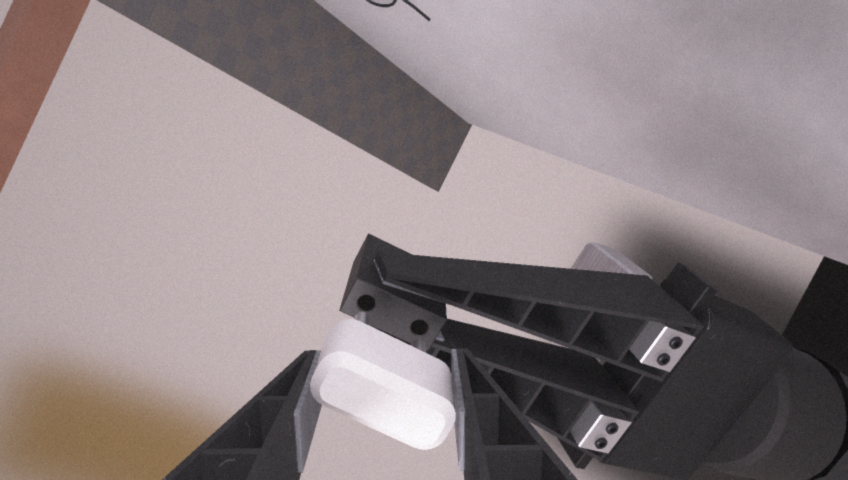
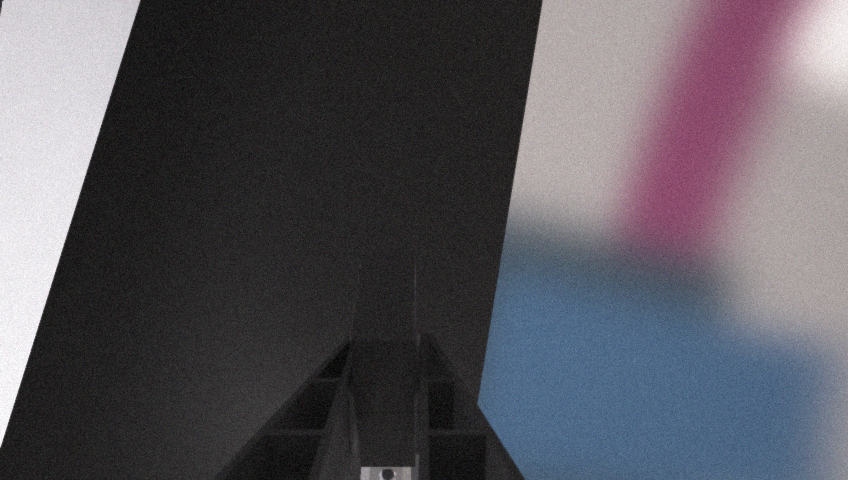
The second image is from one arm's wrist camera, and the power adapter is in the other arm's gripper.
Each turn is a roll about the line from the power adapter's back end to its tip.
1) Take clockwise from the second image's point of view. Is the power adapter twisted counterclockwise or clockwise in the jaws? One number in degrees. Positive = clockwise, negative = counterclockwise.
-28
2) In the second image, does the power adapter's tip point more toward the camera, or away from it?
toward
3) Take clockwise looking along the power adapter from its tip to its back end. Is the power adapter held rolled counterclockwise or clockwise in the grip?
counterclockwise
